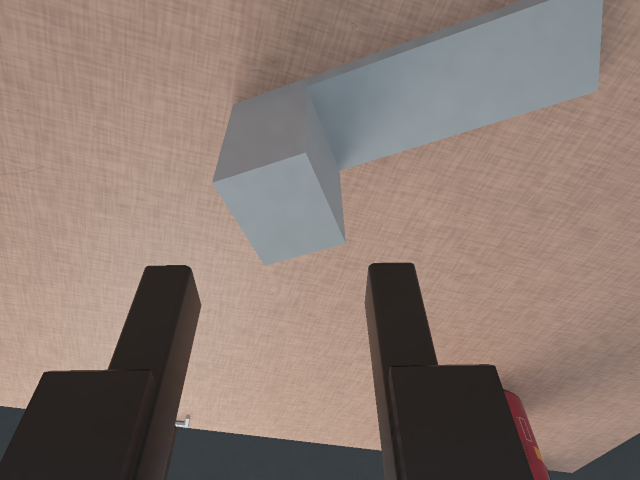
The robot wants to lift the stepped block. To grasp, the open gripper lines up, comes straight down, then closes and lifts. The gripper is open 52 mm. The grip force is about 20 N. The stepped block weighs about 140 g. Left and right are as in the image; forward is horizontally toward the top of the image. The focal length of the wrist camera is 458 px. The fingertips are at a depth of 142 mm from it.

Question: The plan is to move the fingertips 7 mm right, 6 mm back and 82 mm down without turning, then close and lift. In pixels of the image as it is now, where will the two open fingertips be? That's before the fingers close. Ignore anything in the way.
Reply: [247, 158] and [363, 157]

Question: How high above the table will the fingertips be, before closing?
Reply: 22 mm

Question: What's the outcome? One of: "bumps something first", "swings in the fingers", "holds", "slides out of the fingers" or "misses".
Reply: bumps something first
